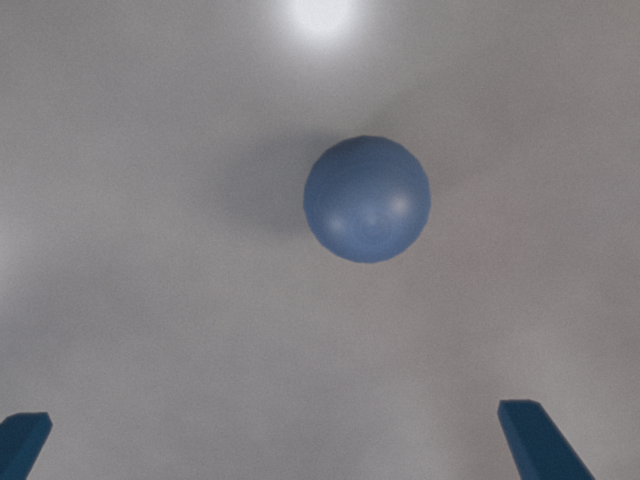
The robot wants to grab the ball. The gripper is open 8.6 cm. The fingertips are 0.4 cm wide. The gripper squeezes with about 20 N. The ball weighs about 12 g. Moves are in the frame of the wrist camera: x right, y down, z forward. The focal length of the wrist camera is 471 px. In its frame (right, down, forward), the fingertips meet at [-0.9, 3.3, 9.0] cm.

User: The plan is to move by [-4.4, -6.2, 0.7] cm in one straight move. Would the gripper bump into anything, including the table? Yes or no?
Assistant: No

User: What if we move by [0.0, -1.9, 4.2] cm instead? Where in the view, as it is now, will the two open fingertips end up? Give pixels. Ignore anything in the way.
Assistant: [135, 293] and [441, 285]
